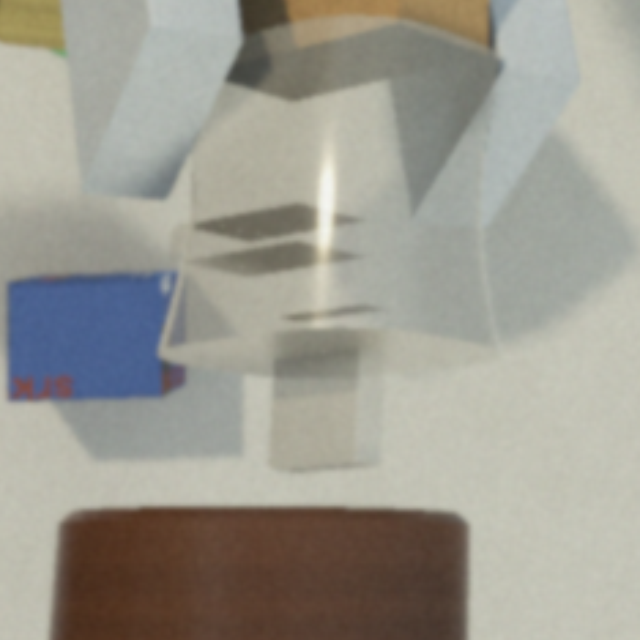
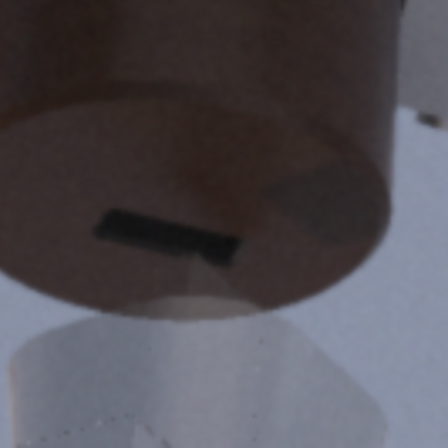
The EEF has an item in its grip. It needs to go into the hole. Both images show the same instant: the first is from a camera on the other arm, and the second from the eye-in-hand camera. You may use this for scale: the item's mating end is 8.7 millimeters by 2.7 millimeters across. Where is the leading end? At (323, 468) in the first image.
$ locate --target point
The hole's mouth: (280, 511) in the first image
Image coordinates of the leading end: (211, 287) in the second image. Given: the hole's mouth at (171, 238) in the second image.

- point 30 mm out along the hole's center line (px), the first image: (299, 92)
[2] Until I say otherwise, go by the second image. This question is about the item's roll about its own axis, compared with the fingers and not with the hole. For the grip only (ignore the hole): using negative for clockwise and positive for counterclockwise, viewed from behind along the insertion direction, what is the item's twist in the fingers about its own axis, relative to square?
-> 26.0°
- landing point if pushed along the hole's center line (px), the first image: (322, 512)
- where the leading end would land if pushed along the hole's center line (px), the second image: (215, 245)
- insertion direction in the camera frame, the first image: [0.00, 0.94, -0.35]
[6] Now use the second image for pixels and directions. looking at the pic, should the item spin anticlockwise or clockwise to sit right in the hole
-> anticlockwise
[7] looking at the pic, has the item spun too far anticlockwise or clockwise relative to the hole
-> clockwise
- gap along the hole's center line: 3 mm
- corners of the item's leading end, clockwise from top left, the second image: (160, 262), (194, 251), (260, 312), (226, 322)
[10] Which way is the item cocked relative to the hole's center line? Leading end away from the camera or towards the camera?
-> away
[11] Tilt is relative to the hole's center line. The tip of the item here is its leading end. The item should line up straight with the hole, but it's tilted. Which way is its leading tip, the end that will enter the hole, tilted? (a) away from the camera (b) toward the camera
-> a
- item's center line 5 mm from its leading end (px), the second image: (204, 360)
